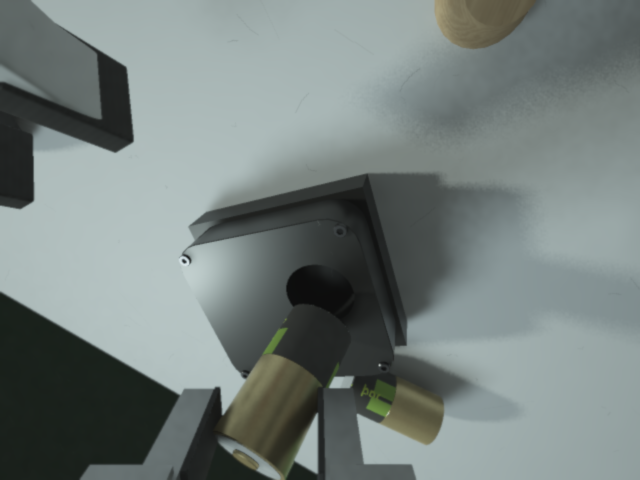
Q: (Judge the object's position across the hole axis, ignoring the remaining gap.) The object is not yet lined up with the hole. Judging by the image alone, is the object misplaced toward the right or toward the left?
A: Toward the right

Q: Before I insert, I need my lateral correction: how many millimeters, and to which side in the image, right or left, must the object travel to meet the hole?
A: 4.5 mm, left

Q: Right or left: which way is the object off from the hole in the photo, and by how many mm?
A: Right, 4.5 mm

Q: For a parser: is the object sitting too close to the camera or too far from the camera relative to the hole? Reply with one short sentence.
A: It is too far from the camera.

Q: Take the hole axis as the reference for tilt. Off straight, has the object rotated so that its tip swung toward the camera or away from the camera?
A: Toward the camera

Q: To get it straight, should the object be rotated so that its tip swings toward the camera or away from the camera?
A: Away from the camera

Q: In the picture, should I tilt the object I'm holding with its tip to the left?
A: Yes
